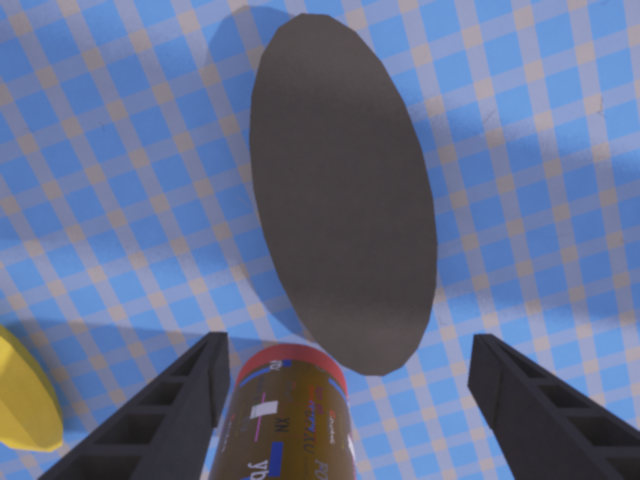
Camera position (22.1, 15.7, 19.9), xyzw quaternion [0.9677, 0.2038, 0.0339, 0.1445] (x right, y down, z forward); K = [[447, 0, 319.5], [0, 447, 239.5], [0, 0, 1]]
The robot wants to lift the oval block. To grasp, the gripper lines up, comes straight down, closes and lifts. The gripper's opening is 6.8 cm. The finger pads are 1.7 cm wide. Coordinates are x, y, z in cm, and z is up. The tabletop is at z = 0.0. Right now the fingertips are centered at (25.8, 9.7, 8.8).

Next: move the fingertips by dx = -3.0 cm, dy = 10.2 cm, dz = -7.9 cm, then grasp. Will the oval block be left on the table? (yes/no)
yes

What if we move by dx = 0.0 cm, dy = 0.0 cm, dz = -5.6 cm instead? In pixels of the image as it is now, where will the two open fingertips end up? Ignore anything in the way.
(255, 282) and (424, 283)

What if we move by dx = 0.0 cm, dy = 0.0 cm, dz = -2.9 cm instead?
(244, 313) and (442, 314)

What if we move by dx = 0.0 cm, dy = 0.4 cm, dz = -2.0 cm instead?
(244, 315) and (455, 317)

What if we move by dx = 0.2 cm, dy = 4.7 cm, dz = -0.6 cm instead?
(300, 207) and (553, 209)

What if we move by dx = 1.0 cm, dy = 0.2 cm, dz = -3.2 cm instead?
(274, 315) and (467, 316)

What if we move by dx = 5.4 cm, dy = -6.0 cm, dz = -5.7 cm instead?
(318, 439) and (467, 439)

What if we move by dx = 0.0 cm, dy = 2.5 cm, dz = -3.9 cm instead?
(275, 240) and (468, 242)
